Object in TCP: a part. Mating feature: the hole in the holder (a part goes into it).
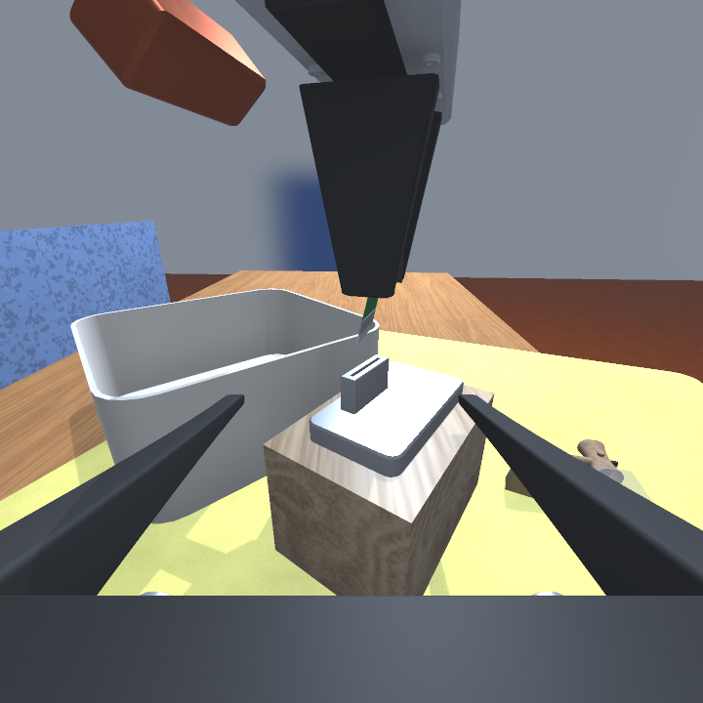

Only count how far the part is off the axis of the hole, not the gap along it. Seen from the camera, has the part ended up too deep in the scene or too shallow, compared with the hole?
Too deep
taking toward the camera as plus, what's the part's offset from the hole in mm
-3.7 mm
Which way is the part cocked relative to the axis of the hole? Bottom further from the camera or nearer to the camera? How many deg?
Further, 2°
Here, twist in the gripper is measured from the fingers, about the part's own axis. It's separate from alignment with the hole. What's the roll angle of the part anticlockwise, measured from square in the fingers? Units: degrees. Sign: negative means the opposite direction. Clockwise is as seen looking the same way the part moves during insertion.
-3
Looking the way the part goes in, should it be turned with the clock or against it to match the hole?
With it
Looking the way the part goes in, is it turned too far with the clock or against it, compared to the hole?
Against it
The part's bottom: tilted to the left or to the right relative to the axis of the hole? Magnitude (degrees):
Left, 12°
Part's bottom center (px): (363, 336)
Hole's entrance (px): (366, 366)
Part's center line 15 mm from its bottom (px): (372, 301)
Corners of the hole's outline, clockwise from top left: (350, 375), (378, 357), (380, 358), (352, 376)
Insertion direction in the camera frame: [0.00, 0.92, 0.39]
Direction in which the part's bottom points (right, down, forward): [-0.21, 0.88, 0.42]
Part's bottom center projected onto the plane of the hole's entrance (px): (363, 362)
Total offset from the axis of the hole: 0.39 cm
